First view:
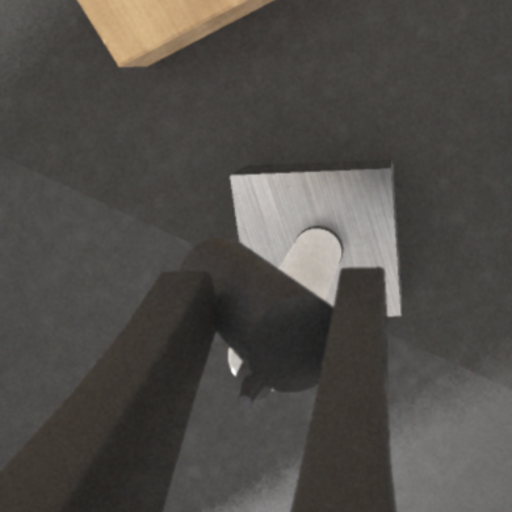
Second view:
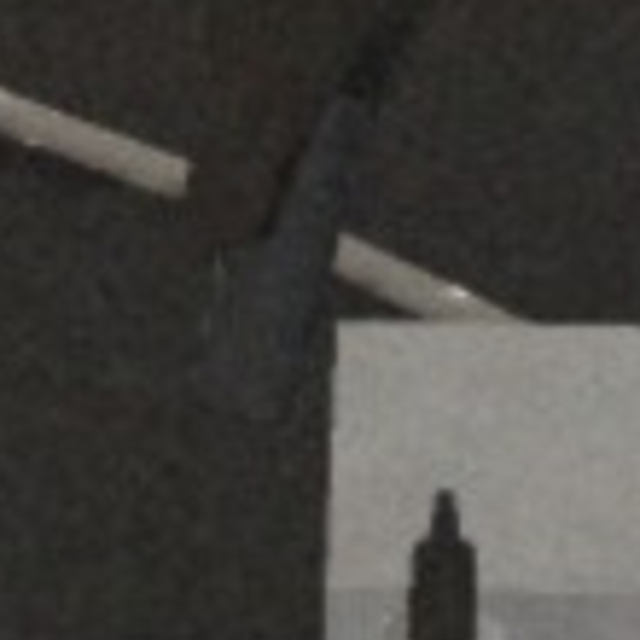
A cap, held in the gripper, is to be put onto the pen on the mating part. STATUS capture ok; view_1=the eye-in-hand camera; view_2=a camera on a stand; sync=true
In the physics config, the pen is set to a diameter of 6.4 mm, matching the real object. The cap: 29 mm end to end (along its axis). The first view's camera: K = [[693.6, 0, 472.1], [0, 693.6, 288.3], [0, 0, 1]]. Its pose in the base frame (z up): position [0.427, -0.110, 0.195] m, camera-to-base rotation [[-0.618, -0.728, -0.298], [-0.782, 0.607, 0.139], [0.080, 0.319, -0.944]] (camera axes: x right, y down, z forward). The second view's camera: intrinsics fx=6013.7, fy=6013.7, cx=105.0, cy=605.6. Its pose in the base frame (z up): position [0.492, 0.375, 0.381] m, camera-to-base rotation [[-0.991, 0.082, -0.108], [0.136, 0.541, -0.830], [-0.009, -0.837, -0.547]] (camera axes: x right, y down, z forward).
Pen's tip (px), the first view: (244, 401)
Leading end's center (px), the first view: (219, 274)
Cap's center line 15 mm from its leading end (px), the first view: (254, 305)
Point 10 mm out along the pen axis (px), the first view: (226, 437)
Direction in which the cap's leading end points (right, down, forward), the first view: [-0.56, -0.25, 0.79]
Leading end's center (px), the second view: (239, 414)
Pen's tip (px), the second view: (445, 495)
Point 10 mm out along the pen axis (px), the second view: (448, 396)
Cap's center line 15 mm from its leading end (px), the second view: (279, 248)
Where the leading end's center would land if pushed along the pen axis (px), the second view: (239, 438)
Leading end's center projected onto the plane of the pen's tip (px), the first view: (224, 268)

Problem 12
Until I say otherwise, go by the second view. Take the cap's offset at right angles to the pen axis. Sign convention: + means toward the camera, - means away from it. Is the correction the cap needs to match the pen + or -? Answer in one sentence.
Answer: The correction is +.

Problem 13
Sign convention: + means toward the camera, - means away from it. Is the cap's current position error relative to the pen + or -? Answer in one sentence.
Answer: The error is -.

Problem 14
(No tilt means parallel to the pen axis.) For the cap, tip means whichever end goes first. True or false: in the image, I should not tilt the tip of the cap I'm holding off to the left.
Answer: True

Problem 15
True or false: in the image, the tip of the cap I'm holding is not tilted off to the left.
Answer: False

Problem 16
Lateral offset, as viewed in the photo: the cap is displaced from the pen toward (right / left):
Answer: Left

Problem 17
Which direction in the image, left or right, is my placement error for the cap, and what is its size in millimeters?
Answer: Left, 18.1 mm

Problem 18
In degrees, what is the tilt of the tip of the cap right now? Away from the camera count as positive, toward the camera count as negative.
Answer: -27°

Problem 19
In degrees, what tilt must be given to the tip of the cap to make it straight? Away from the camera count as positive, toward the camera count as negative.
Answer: +27°
